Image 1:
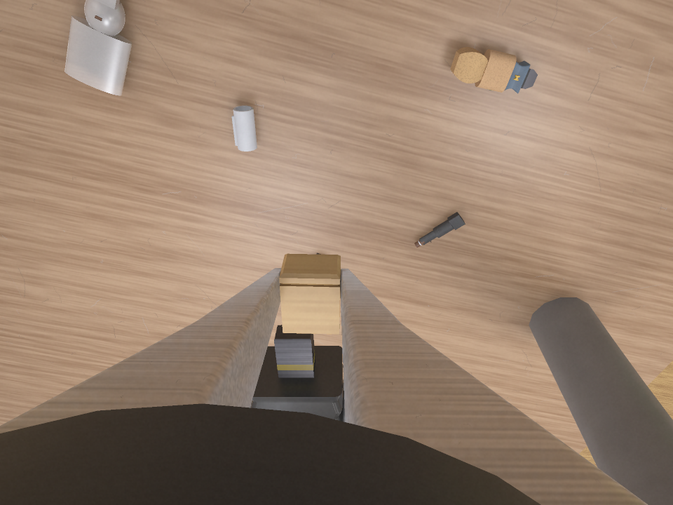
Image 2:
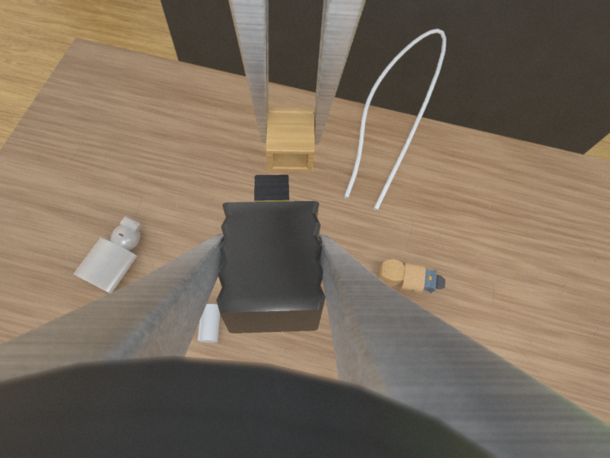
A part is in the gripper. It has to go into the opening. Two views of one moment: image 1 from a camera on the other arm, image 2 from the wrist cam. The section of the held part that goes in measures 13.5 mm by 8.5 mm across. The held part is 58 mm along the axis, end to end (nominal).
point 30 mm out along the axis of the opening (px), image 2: (289, 226)
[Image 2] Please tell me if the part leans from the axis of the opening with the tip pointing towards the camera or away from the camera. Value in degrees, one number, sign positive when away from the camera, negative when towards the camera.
1
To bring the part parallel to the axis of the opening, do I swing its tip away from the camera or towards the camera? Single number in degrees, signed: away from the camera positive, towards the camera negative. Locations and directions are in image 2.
-1
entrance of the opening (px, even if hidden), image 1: (312, 321)
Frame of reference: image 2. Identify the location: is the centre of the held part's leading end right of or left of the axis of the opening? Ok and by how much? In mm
left, 7.2 mm
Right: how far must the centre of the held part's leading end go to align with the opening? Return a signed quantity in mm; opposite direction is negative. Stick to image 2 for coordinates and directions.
7.2
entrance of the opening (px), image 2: (290, 161)
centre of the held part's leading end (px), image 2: (272, 180)
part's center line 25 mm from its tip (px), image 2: (272, 235)
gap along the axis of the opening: 7.6 mm
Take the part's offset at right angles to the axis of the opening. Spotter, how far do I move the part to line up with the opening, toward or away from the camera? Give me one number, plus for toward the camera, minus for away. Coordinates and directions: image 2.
+3.1 mm
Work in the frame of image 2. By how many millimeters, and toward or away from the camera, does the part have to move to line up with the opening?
3.1 mm toward the camera.
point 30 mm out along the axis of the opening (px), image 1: (313, 381)
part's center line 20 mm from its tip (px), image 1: (297, 371)
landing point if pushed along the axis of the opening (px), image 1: (292, 315)
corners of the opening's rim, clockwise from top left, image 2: (272, 154), (307, 155), (306, 168), (273, 167)
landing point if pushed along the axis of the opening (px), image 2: (272, 165)
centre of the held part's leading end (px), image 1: (293, 331)
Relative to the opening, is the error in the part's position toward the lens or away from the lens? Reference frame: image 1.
Away from the lens
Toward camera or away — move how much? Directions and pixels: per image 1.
3.7 mm toward the camera.
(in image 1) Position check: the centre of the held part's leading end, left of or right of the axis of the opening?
left
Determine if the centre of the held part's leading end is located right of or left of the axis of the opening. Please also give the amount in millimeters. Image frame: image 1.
left, 6.9 mm
